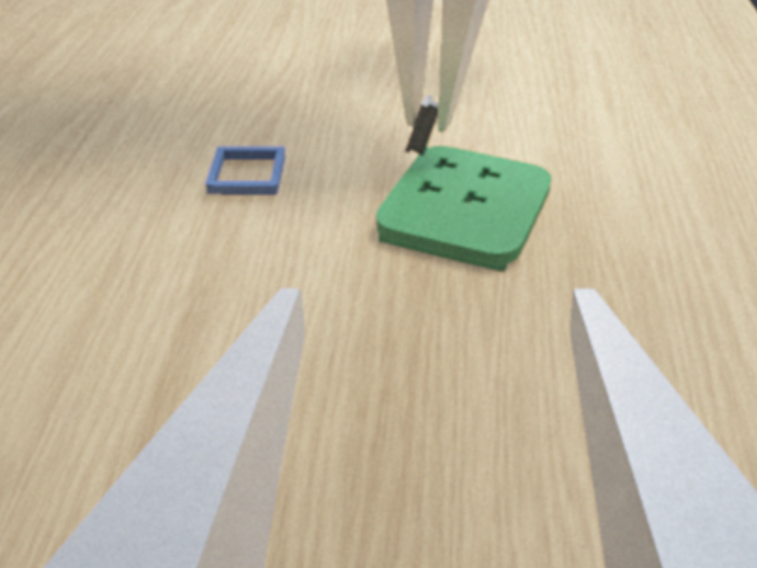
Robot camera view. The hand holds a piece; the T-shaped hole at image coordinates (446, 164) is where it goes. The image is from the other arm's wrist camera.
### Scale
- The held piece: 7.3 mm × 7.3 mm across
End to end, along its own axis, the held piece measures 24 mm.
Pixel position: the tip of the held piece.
(415,150)
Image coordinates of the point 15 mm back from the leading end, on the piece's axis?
(426,121)
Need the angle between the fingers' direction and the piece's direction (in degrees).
19
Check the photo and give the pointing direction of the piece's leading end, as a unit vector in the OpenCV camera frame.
[-0.30, 0.75, 0.60]
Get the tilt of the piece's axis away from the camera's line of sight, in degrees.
53
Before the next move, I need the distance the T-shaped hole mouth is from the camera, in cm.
34.8 cm
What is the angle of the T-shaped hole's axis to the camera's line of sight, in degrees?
57
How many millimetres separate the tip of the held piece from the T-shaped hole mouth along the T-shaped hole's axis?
5.2 mm
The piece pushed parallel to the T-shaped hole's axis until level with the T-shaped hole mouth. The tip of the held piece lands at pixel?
(415,162)
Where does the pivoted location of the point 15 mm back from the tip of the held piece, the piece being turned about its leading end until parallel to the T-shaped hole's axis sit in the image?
(415,117)
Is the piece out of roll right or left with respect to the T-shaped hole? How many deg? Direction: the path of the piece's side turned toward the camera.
Hard to tell from this view: somewhere between 35° left and 9° right. I'd look again from closer, or from another side.
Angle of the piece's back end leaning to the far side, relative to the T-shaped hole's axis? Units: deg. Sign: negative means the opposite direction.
-7
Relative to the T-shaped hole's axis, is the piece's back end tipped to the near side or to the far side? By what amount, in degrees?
7° to the near side
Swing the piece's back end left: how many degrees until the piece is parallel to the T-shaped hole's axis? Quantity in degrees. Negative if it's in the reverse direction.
16
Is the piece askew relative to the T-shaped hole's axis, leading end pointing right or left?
left
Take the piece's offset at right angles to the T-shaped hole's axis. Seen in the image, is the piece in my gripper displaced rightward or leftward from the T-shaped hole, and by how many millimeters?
Leftward, 12.4 mm
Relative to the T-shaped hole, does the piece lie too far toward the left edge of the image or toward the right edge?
It lies too far toward the left edge.
